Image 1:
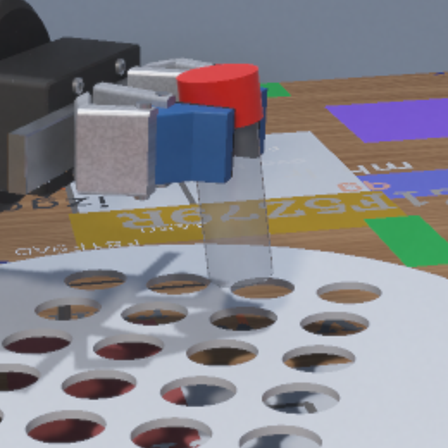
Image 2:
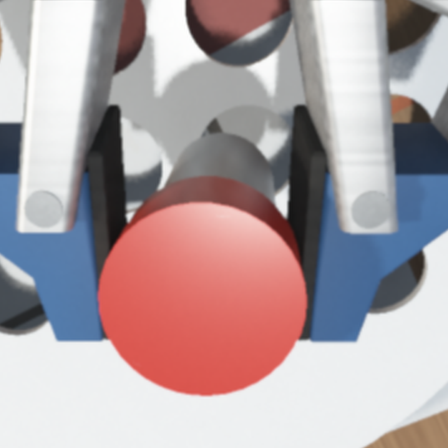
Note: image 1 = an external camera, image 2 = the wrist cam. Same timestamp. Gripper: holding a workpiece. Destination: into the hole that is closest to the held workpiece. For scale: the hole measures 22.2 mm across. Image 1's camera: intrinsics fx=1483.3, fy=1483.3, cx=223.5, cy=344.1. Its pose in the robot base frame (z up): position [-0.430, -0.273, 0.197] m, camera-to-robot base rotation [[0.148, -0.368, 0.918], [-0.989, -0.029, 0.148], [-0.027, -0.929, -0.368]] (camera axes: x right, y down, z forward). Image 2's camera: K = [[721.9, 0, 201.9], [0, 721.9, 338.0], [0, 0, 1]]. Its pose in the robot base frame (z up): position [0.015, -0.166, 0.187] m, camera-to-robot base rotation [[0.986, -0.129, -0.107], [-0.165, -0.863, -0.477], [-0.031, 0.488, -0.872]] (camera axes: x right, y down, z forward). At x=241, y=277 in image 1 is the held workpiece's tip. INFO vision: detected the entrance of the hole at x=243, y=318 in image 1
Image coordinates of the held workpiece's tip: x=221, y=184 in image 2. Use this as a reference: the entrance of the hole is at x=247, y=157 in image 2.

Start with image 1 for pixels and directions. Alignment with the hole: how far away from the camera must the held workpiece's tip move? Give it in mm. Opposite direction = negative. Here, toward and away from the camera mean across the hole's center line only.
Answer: +5.6
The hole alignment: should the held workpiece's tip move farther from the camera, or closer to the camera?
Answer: farther
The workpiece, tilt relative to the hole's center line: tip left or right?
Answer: right
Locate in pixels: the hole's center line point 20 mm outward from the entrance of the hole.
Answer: x=242, y=259
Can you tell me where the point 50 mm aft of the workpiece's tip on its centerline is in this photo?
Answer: x=222, y=122
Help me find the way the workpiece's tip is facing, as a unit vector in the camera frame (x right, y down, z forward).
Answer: [0.12, 0.92, 0.37]
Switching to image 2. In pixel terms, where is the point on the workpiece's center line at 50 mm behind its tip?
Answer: x=208, y=264
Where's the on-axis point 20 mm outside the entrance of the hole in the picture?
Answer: x=249, y=184
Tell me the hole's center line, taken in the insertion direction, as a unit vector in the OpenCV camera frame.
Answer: [0.03, -0.49, 0.87]
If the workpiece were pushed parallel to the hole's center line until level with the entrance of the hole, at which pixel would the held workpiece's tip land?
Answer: x=222, y=163
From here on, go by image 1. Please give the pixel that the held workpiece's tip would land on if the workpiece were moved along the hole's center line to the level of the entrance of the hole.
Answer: x=242, y=324
